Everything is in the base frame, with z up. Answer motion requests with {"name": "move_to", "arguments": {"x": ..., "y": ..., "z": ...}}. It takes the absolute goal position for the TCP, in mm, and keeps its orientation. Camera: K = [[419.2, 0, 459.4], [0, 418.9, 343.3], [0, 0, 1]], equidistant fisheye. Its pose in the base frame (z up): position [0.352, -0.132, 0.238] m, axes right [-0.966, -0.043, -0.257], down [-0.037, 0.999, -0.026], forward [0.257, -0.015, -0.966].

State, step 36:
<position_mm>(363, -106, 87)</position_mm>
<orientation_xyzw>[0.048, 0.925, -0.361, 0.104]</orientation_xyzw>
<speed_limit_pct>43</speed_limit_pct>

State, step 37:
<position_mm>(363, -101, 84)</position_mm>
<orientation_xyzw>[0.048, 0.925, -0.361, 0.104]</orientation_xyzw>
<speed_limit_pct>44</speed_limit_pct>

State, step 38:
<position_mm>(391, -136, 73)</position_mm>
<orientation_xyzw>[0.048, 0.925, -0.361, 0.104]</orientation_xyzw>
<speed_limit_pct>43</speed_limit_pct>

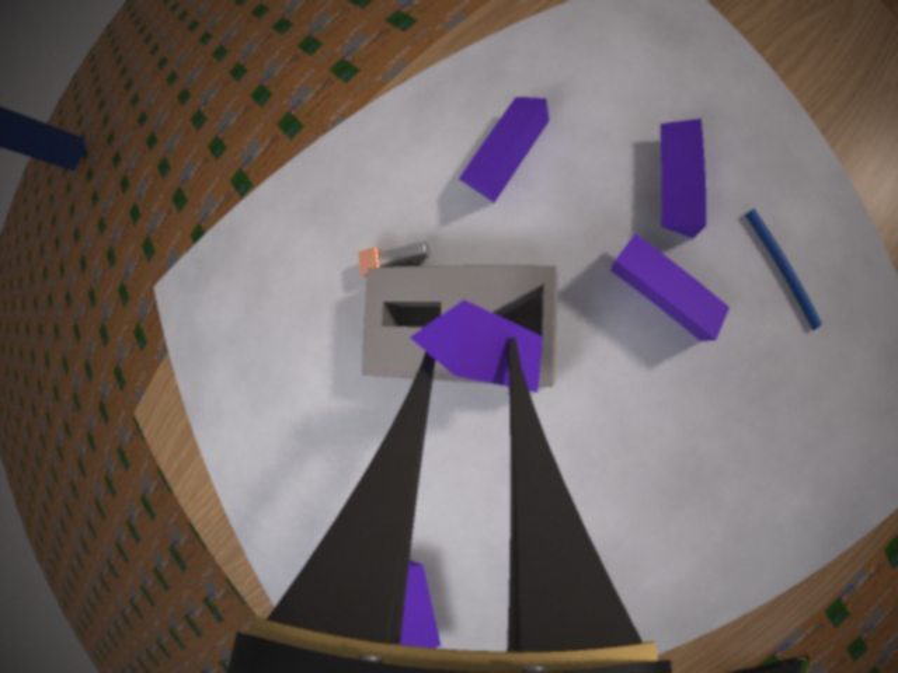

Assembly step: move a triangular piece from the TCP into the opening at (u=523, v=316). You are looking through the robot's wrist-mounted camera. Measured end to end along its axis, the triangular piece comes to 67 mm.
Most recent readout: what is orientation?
[0.048, 0.925, -0.361, 0.104]
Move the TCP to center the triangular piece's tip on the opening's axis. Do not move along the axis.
{"name": "move_to", "arguments": {"x": 394, "y": -160, "z": 73}}
